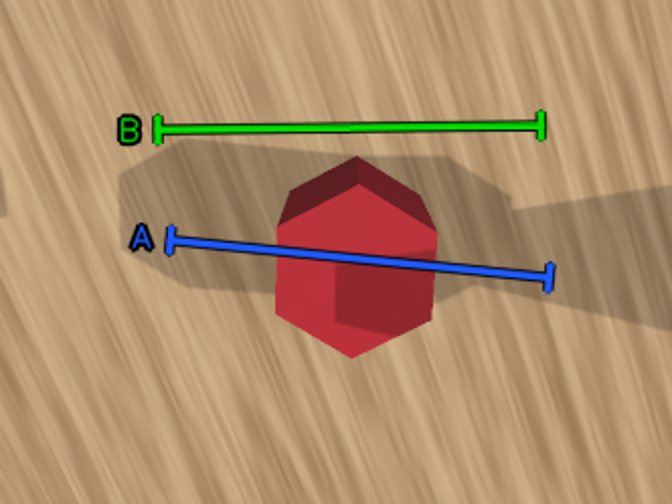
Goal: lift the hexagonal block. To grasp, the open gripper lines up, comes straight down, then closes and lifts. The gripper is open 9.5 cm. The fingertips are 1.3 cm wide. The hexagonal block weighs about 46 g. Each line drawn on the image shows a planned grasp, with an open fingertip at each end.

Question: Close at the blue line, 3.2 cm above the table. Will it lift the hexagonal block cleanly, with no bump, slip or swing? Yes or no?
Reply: Yes
